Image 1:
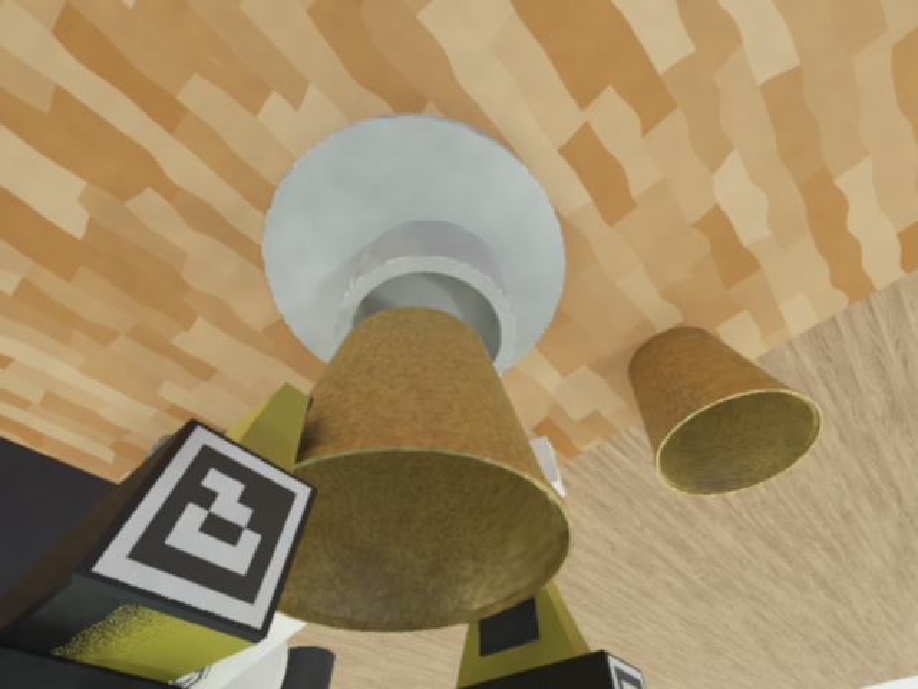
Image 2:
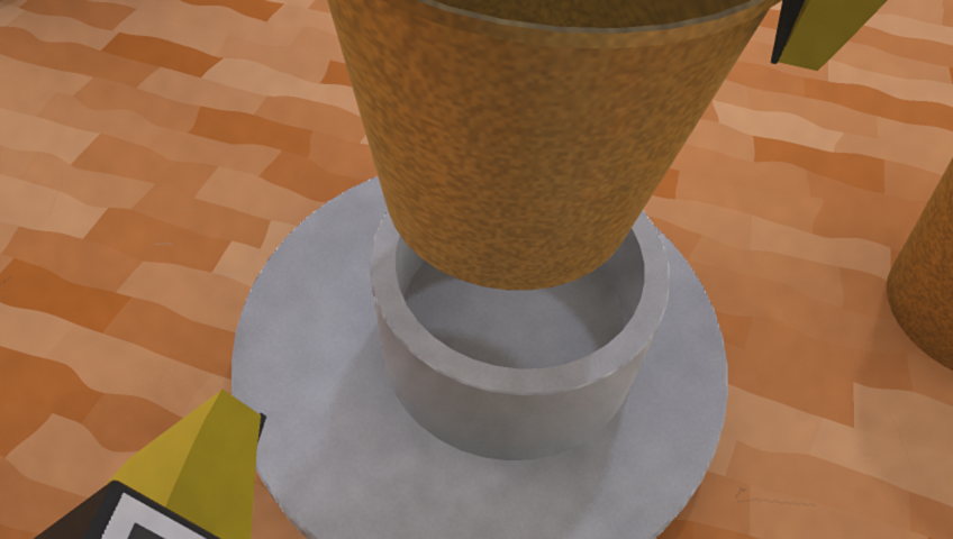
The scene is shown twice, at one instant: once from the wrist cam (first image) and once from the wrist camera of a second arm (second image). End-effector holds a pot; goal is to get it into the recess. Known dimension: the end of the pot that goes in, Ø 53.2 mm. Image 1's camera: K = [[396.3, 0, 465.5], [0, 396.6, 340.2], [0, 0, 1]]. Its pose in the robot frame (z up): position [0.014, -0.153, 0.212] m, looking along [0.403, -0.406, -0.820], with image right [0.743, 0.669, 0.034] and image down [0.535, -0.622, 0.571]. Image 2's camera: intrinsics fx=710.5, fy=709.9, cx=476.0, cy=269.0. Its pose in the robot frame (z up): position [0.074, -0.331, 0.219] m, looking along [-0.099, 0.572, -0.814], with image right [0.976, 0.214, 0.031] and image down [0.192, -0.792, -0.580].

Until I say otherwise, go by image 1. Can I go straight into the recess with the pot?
Not yet. Move the pot 3.6 mm to the right. Then guide it straight in.

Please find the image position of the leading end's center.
(414, 372)

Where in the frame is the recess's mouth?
(427, 340)

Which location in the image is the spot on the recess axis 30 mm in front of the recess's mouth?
(423, 390)

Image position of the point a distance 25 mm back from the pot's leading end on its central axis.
(411, 425)

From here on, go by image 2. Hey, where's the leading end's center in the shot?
(509, 189)

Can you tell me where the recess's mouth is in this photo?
(520, 257)

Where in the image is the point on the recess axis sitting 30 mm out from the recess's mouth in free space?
(531, 171)

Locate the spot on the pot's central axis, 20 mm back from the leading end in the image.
(519, 118)

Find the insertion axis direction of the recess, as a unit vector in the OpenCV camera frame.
[-0.03, 0.58, 0.81]

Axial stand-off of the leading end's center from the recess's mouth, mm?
23.5 mm

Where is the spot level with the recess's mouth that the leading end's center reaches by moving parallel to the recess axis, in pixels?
(502, 254)

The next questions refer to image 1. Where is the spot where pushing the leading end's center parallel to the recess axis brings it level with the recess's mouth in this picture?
(418, 334)
